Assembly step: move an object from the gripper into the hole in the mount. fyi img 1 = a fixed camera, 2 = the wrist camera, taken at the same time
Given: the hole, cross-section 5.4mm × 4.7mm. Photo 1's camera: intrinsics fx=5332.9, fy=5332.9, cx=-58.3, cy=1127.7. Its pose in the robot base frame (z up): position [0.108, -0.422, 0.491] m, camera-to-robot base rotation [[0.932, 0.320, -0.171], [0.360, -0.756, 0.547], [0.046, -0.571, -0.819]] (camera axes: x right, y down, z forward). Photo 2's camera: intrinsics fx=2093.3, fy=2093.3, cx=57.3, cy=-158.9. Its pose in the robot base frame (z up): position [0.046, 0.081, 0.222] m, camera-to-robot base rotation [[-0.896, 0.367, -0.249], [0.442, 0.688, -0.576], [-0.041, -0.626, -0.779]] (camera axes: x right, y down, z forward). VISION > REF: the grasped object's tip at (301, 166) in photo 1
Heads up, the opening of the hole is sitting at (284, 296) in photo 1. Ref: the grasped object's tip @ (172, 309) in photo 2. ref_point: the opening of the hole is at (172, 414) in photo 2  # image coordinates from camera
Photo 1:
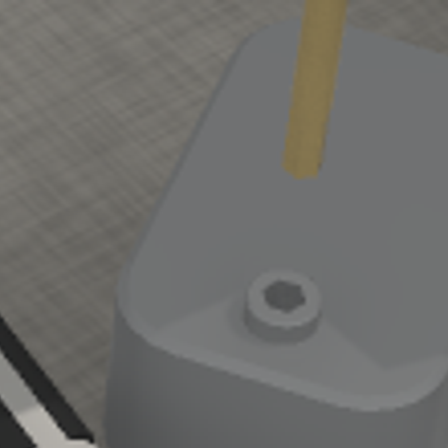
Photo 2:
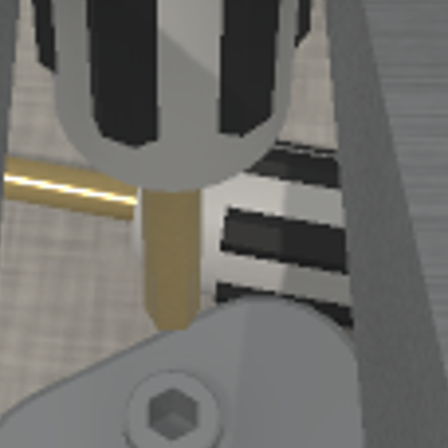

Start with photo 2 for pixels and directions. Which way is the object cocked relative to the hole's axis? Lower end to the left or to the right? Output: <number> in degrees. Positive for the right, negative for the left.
0.2
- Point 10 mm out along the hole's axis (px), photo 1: (292, 235)
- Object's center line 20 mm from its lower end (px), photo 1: (321, 37)
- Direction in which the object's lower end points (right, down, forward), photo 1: [-0.05, 0.57, 0.82]
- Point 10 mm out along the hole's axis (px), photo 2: (173, 368)
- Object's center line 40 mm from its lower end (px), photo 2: (171, 56)
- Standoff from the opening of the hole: 21.3 mm
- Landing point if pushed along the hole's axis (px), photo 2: (171, 412)
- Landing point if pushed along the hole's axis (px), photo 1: (283, 297)
